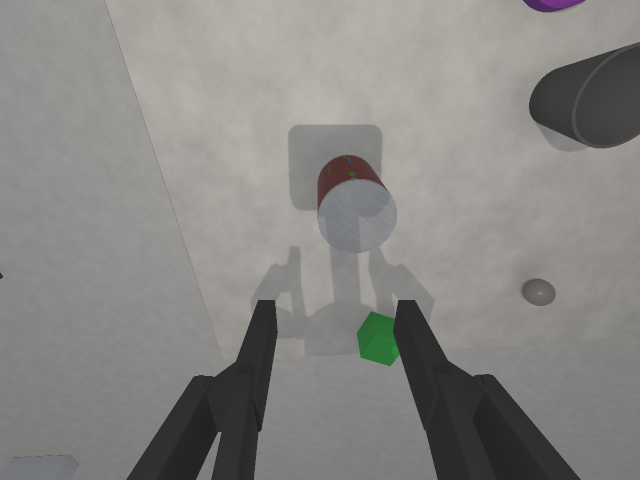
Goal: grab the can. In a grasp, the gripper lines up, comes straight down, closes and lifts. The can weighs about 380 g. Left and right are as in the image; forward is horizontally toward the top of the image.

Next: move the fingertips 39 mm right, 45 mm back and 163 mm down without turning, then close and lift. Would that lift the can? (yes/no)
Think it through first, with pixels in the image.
Open fingertips: (333, 243) and (389, 243)
Their height above the table: 78 mm
Way in: clear.
The fingers overlap it by 32 mm from their tips.
They only catch its edge, so the first finger pushes it aside.
Answer: no

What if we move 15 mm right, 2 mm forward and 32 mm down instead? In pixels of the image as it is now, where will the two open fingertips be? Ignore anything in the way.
(307, 278) and (407, 278)

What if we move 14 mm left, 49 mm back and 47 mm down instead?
(269, 322) and (352, 321)

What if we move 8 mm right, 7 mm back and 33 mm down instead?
(296, 288) and (394, 288)

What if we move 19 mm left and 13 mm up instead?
(233, 336) and (362, 336)
